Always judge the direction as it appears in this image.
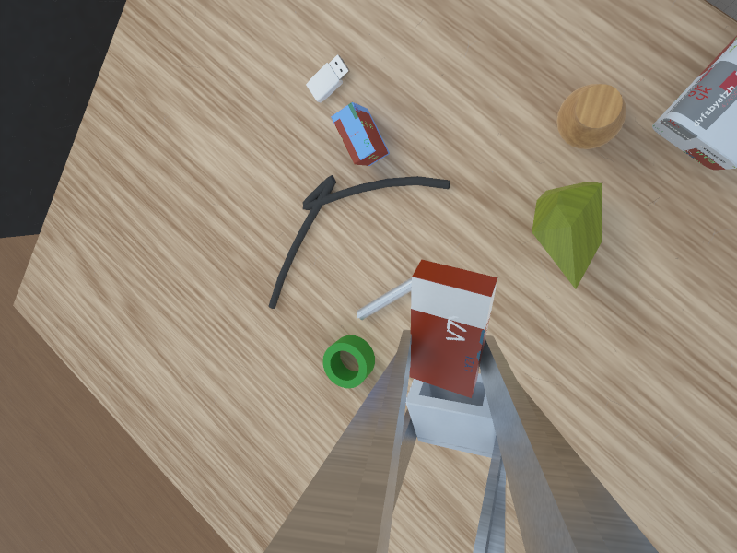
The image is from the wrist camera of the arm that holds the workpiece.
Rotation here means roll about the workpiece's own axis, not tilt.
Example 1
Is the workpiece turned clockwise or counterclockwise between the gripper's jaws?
clockwise

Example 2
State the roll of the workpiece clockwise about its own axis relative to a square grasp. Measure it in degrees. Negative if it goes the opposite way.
16
